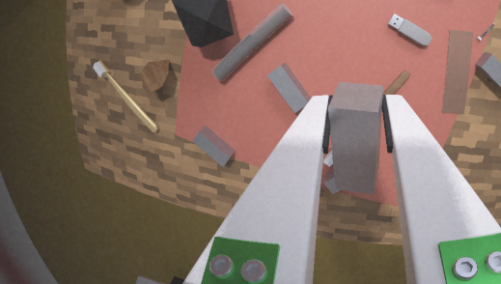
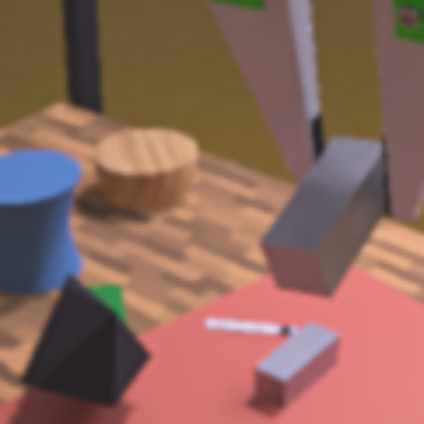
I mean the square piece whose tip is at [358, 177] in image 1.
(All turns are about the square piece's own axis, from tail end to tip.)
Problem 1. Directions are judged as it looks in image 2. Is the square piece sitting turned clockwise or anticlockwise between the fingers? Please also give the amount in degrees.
Anticlockwise, 10°
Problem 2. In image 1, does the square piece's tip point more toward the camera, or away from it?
Away
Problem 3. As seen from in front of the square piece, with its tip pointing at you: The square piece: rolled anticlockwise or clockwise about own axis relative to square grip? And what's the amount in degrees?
Anticlockwise, 10°
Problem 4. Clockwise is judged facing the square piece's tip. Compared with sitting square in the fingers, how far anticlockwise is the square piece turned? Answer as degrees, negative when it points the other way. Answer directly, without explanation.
10
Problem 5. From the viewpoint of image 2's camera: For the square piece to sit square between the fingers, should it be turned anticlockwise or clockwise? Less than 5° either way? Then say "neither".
Clockwise
